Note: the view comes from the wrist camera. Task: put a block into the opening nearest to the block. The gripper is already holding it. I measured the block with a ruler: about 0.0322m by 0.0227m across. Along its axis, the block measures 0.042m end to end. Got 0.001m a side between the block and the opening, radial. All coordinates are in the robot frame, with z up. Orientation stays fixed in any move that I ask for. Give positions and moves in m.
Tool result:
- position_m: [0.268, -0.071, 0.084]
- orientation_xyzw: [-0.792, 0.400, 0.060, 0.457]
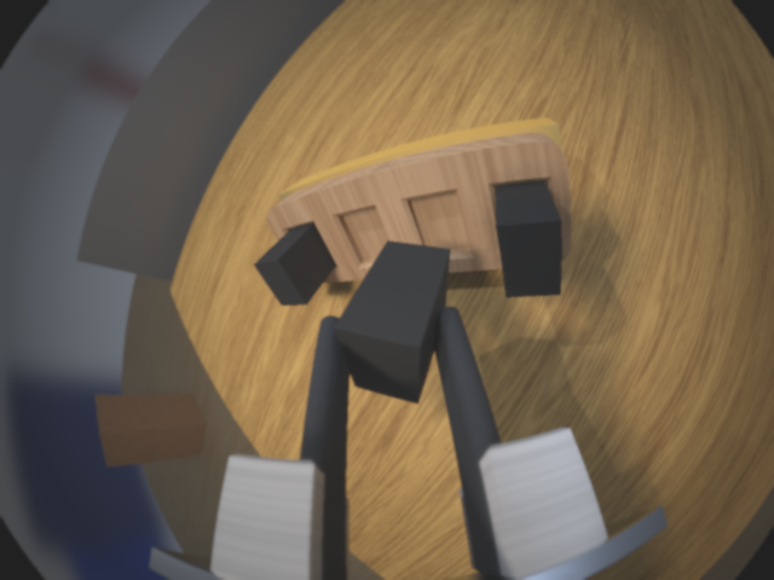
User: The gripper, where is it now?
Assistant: [0.268, -0.071, 0.084]
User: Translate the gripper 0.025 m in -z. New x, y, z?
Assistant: [0.268, -0.071, 0.059]
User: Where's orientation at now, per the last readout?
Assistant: [-0.792, 0.400, 0.060, 0.457]
